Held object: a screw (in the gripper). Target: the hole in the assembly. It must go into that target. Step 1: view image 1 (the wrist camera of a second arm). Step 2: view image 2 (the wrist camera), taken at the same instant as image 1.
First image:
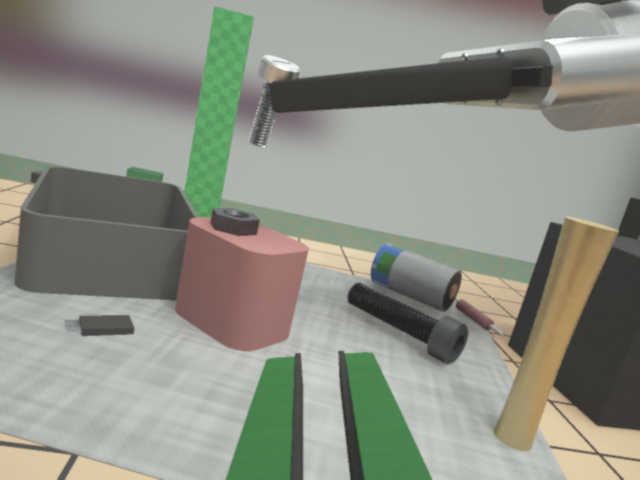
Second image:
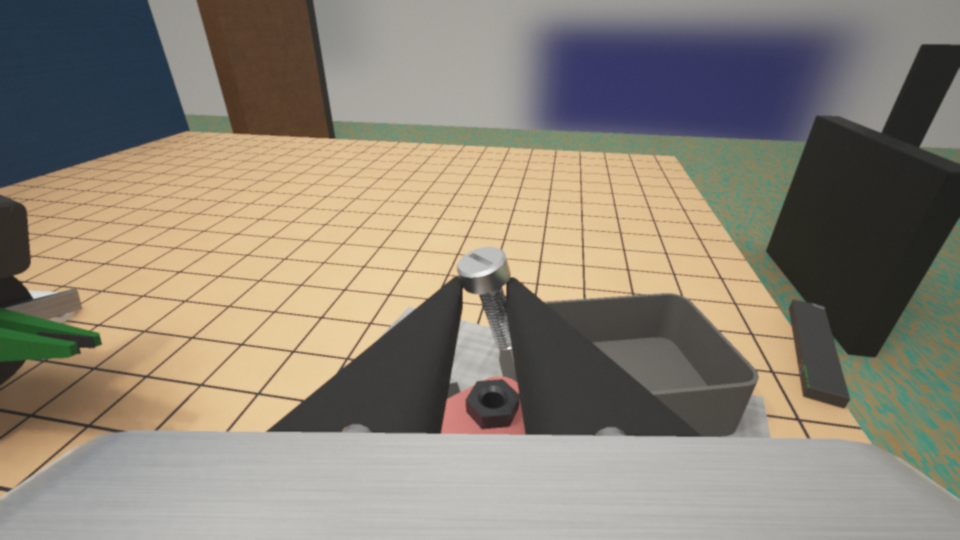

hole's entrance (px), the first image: (236, 213)
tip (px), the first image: (257, 143)
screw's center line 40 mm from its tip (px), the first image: (280, 67)
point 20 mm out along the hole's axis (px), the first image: (243, 176)
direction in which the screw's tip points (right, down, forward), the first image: [-0.33, 0.83, 0.46]
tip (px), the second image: (507, 342)
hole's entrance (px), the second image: (492, 397)
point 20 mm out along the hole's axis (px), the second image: (493, 364)
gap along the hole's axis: 37.1 mm
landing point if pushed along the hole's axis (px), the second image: (504, 404)
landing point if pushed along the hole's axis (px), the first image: (244, 212)
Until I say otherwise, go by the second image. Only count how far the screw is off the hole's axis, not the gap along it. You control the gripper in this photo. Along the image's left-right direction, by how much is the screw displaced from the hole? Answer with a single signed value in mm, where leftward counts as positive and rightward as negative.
-5.5 mm
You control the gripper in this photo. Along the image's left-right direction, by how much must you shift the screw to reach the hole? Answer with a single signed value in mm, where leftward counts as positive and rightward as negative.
+5.5 mm
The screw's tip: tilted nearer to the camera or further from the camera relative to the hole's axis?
further
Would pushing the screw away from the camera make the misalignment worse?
No
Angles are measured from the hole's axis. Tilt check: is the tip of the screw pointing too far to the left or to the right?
right
